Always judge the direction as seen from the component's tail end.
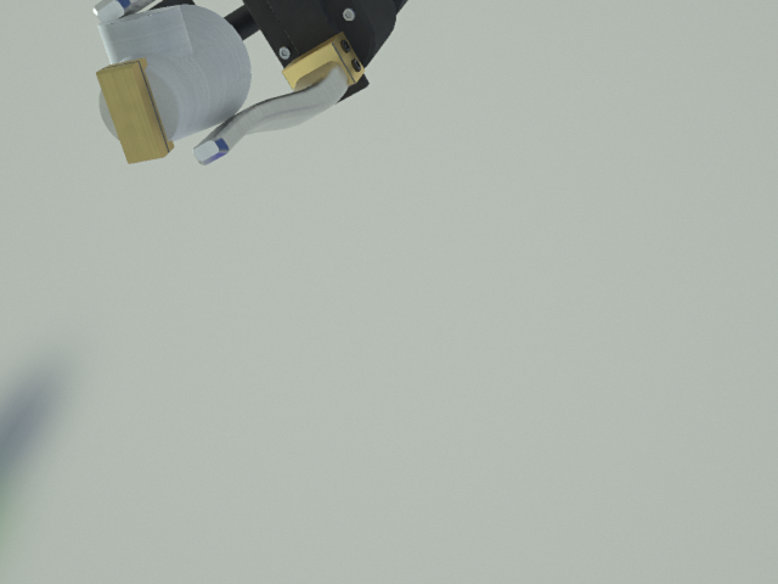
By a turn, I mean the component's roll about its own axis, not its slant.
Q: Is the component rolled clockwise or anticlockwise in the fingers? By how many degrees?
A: 18.8° anticlockwise

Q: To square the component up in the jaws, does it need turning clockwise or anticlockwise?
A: clockwise
